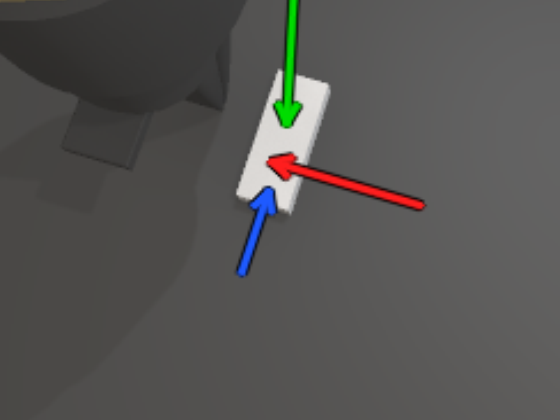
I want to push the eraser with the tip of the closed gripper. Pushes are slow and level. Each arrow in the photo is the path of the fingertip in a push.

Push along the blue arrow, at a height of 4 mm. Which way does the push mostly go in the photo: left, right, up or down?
up

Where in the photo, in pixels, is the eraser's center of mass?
(284, 141)

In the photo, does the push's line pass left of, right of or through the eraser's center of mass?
Through it

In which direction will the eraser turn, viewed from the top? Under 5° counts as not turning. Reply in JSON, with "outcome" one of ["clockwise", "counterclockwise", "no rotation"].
{"outcome": "no rotation"}
